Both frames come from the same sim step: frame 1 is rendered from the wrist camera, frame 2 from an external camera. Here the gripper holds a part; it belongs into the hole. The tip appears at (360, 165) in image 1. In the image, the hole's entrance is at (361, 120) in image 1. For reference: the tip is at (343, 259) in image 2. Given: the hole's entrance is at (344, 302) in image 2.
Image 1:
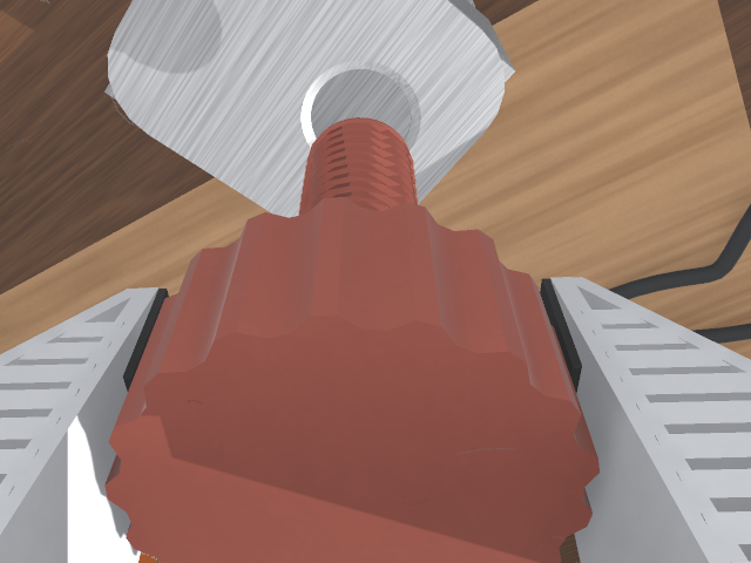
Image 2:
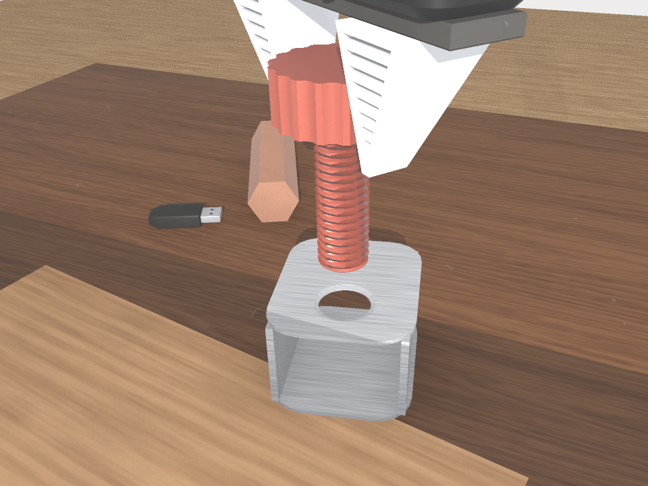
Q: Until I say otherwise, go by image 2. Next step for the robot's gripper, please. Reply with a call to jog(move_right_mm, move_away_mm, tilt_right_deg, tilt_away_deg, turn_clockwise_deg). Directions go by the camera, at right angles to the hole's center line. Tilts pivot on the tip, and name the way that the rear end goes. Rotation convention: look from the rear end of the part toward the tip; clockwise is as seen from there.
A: jog(0.4, 0.2, 0, 0, 0)
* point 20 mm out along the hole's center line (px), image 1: (360, 162)
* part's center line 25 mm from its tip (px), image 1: (358, 234)
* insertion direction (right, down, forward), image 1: [-0.01, -0.59, 0.81]
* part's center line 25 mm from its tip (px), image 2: (342, 202)
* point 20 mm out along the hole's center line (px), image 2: (344, 260)
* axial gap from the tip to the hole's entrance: 21 mm
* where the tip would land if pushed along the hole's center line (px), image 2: (343, 302)
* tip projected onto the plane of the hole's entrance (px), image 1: (361, 122)
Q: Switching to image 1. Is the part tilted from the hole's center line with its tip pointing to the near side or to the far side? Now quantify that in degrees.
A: 0°
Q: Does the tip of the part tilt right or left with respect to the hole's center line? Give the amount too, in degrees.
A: 0°
